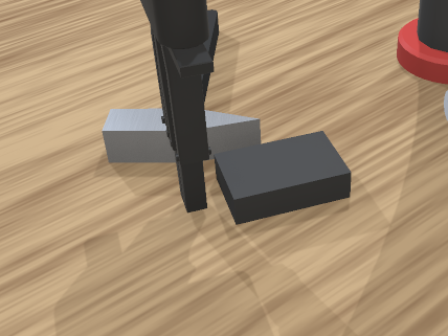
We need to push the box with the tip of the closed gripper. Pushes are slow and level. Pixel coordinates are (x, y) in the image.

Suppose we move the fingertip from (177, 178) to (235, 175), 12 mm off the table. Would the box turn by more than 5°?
No.

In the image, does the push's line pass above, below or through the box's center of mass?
Through it

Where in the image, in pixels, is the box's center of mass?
(281, 175)
